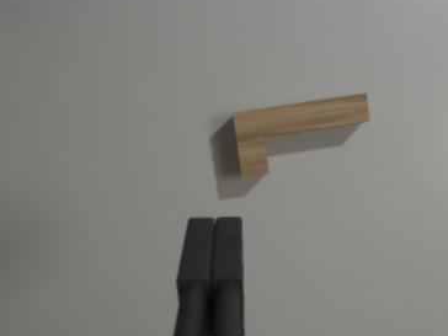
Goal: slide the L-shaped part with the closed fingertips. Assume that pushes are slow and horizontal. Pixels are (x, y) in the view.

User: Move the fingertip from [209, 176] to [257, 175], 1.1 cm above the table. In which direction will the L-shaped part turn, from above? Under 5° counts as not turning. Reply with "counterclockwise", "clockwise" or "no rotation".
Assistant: counterclockwise
